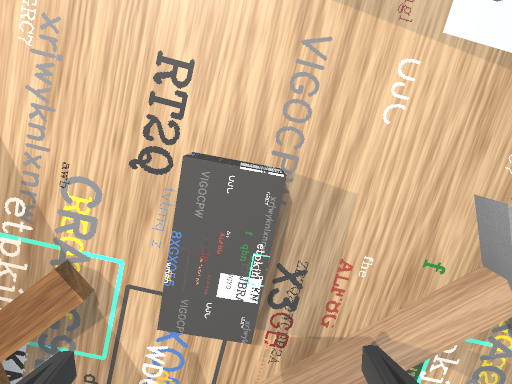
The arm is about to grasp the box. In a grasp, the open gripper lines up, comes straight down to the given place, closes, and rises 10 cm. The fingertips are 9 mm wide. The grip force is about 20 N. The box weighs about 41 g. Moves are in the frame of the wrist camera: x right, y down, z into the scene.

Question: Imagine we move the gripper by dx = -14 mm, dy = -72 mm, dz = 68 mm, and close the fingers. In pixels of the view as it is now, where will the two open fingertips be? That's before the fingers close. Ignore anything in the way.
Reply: (119, 163) and (295, 162)

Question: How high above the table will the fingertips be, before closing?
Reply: 21 mm

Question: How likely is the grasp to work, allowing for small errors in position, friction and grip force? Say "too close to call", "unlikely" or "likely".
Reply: unlikely
